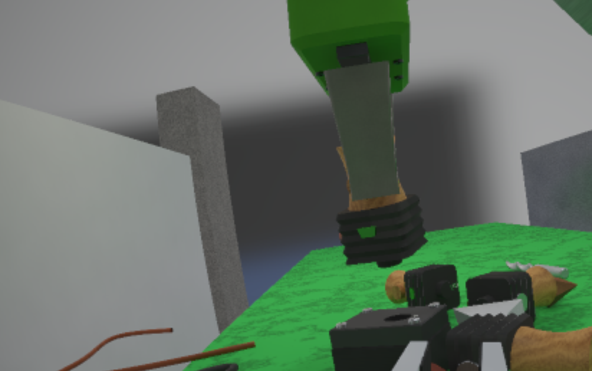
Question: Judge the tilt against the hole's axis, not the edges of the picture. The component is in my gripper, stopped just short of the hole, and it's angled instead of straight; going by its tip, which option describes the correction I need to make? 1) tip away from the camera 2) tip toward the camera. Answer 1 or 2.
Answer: 2
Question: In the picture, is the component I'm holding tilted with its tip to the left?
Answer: No
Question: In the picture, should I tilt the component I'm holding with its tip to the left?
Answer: Yes
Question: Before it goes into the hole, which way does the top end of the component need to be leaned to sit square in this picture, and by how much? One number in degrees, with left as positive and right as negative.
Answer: -3°
